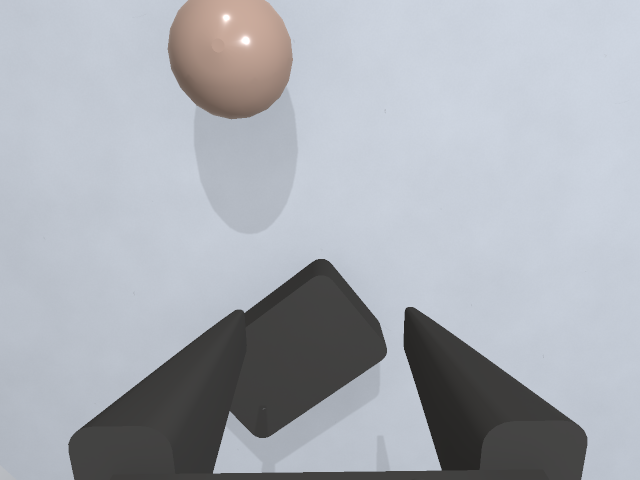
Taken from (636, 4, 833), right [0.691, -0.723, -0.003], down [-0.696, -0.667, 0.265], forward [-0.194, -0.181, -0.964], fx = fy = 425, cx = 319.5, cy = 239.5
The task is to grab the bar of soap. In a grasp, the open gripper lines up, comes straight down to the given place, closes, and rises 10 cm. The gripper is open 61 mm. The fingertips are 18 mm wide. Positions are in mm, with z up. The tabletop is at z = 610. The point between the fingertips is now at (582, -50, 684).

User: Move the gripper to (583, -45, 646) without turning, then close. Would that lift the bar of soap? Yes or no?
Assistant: No

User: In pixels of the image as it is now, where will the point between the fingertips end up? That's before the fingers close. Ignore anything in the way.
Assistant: (317, 282)

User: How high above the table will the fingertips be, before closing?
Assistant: 36 mm
